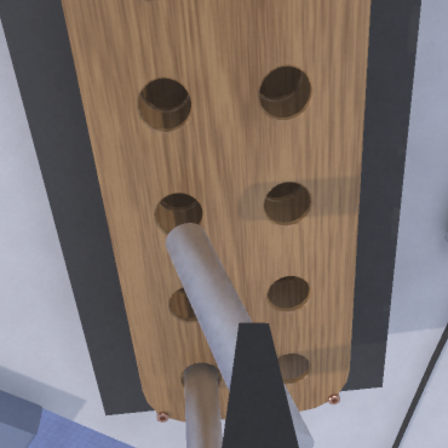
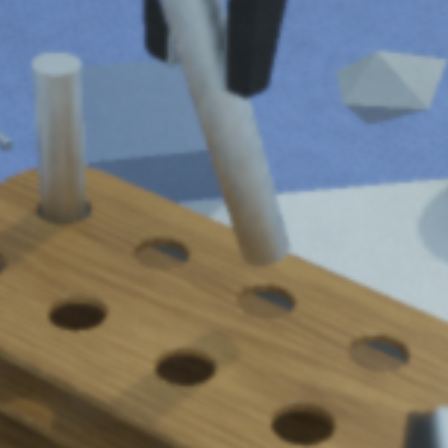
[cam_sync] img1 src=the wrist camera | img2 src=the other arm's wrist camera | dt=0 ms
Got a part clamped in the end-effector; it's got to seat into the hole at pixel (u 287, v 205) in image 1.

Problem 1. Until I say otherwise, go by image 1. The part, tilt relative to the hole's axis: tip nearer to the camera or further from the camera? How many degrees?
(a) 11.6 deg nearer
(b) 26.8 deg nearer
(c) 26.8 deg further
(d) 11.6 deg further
a
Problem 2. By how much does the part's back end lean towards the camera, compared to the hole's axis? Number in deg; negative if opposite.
-11.6
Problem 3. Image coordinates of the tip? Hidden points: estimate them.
(186, 240)
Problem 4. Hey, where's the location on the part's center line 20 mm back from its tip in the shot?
(208, 286)
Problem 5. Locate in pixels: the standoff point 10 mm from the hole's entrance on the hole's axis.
(292, 220)
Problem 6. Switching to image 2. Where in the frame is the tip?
(265, 249)
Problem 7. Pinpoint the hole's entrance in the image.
(185, 365)
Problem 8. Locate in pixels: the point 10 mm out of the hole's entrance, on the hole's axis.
(185, 330)
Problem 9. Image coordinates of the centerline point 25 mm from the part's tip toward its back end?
(240, 164)
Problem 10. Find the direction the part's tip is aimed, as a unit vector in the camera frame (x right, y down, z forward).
[0.23, 0.64, 0.73]
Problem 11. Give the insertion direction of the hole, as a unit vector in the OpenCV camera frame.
[-0.06, 0.73, 0.68]
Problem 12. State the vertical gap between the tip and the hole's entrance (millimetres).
15.5
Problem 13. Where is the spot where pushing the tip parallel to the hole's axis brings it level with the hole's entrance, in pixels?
(262, 303)
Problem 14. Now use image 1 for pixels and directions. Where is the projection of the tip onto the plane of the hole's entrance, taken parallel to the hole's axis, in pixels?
(184, 215)
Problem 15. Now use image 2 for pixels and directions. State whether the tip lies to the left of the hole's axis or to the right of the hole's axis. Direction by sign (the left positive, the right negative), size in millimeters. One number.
-17.4
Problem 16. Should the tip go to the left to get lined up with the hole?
Yes
